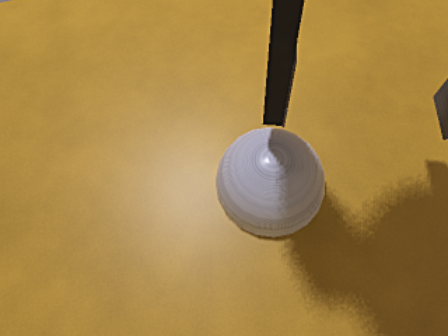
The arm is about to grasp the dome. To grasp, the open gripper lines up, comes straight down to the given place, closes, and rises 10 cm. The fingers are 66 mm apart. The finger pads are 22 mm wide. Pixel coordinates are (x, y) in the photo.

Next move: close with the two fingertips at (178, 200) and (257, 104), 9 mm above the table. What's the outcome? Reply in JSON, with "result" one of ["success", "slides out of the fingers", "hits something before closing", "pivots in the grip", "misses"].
{"result": "slides out of the fingers"}
